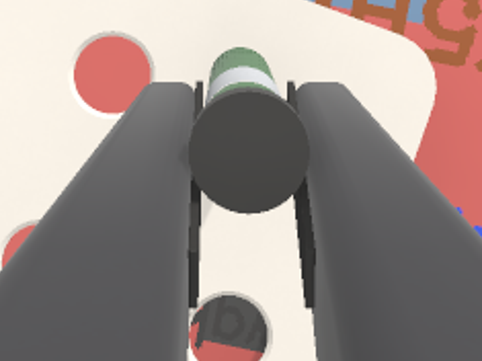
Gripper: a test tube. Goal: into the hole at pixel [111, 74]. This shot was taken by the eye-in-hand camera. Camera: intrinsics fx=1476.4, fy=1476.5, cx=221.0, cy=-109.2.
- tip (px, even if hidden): (240, 77)
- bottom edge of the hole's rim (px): (111, 113)
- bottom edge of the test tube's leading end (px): (240, 104)
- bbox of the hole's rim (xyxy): [73, 35, 150, 113]
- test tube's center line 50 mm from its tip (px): (244, 110)
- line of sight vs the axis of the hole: 4°
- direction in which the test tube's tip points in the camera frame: [0.00, 0.05, 1.00]
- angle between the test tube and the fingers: 18°

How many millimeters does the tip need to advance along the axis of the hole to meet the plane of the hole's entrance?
Unclear from nearly end-on: probably 0 to 15 mm. A side view would settle it.
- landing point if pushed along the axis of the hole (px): (239, 77)

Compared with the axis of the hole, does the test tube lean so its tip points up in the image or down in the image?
up

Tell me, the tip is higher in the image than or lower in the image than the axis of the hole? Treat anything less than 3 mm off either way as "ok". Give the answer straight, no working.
ok

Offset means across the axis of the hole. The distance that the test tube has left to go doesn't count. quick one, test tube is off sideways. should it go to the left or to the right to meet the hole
to the left

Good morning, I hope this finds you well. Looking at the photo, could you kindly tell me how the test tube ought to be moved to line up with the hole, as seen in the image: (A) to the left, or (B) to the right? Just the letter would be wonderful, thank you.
A
